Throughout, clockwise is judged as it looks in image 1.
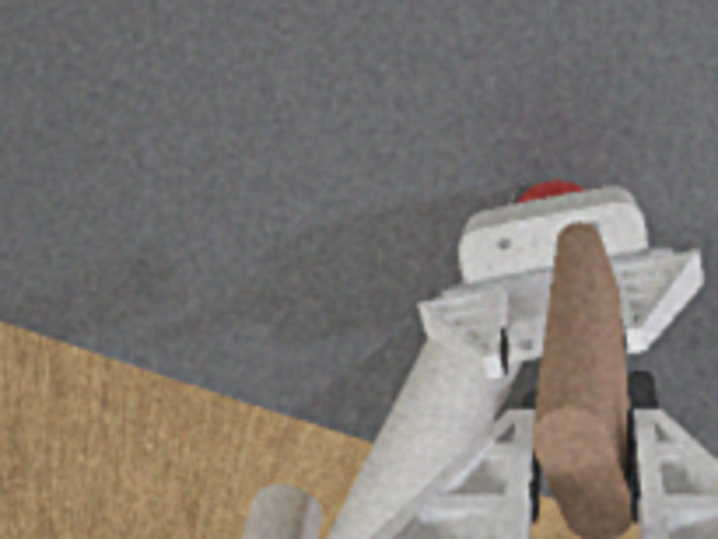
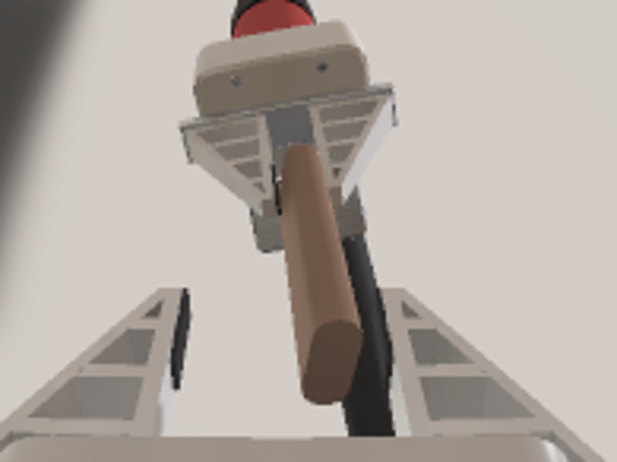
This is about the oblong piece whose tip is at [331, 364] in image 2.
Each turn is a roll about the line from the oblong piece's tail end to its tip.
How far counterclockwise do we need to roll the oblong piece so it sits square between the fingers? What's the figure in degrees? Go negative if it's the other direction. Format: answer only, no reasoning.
-18

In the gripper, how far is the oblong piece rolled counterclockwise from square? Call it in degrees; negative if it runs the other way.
18
